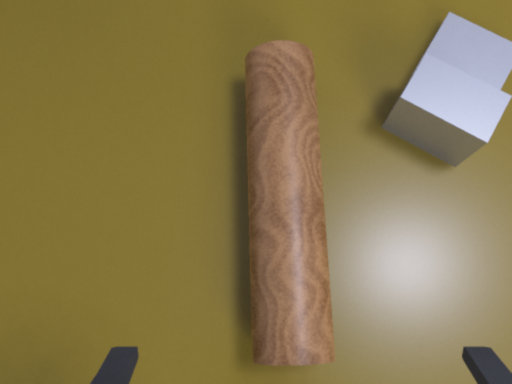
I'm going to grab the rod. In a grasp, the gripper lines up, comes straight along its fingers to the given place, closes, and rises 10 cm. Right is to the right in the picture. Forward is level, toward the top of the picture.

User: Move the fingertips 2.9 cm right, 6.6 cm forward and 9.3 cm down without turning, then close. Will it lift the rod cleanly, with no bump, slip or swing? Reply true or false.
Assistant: false

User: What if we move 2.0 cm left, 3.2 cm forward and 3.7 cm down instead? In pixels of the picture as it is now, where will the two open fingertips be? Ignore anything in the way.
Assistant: [118, 253] and [356, 252]

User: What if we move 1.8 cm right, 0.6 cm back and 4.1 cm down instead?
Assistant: [218, 359] and [467, 359]
